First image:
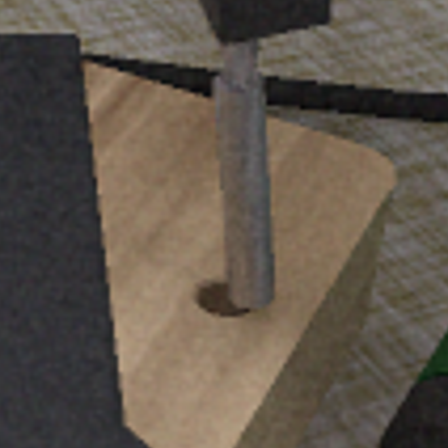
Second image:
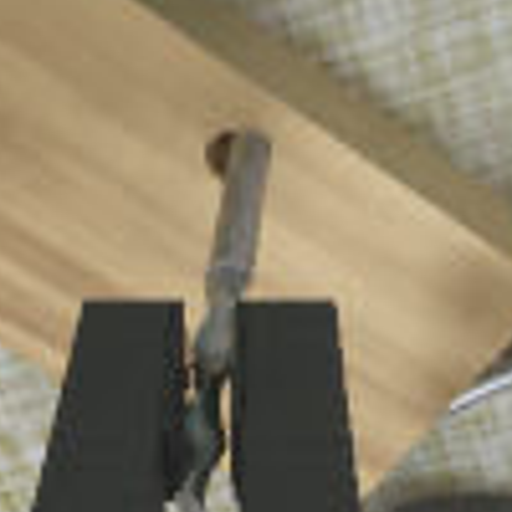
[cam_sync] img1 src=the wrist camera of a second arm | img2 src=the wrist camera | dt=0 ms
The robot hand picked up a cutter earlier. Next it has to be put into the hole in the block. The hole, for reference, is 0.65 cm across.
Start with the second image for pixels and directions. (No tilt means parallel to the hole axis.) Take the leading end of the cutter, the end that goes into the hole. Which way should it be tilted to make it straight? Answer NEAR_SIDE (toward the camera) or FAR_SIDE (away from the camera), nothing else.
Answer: FAR_SIDE
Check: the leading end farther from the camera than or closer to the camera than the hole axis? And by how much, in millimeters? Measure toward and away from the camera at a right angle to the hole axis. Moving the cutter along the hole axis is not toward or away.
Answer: 2.7 mm closer
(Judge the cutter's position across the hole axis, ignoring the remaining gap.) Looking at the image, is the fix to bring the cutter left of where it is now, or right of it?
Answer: The fix is to bring it left.
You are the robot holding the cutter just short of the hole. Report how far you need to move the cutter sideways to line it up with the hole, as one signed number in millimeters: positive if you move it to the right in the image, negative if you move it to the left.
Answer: -2.9 mm
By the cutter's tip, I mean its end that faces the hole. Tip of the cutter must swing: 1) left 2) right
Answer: 1
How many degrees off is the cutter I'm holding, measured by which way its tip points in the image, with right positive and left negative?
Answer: 3°
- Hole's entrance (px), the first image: x=223, y=296
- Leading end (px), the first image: x=252, y=299
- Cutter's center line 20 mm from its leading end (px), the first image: x=243, y=153
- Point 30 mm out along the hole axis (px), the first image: x=255, y=81
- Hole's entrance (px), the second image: x=228, y=156
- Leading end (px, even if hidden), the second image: x=251, y=145
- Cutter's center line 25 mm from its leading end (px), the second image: x=232, y=256
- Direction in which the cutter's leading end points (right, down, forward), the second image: [0.07, -0.66, 0.74]
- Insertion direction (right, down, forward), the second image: [0.00, -0.54, 0.84]
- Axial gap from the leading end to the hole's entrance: 2.0 mm
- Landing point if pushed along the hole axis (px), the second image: x=251, y=139
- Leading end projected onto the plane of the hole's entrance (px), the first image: x=250, y=312
